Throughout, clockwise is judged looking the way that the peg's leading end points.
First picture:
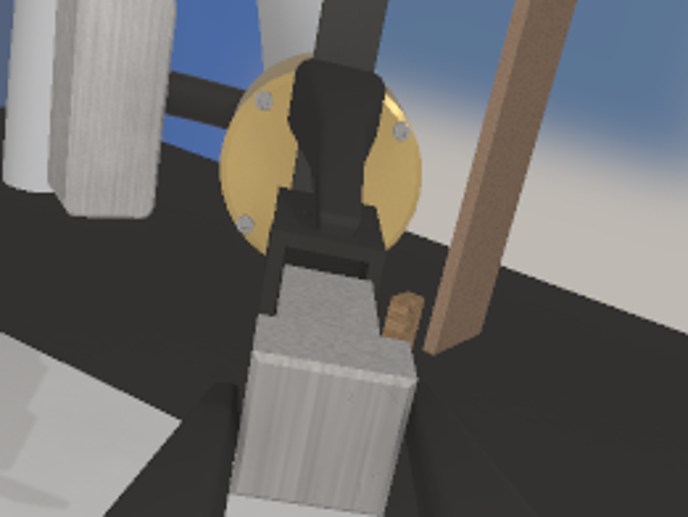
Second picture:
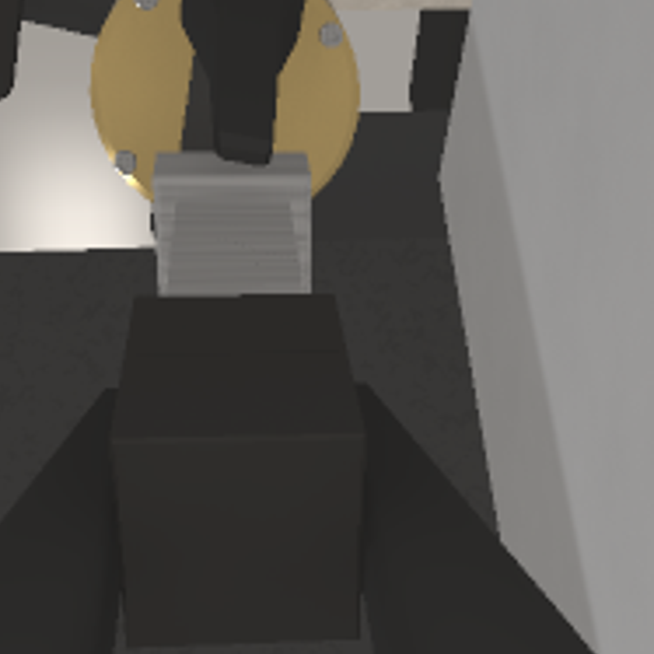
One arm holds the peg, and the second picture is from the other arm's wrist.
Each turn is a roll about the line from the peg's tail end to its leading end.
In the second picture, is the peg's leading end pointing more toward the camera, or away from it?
Toward
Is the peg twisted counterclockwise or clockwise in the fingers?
Clockwise
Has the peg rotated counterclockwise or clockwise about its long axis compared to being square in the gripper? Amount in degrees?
11° clockwise
